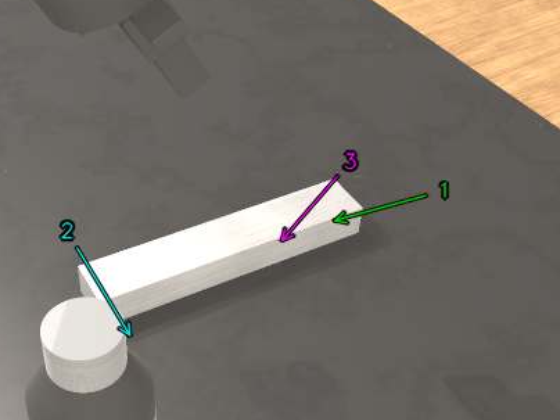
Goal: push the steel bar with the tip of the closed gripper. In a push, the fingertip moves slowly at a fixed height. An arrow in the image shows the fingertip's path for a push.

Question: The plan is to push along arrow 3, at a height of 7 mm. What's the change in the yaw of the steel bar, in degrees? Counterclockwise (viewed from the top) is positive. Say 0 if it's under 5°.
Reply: -24
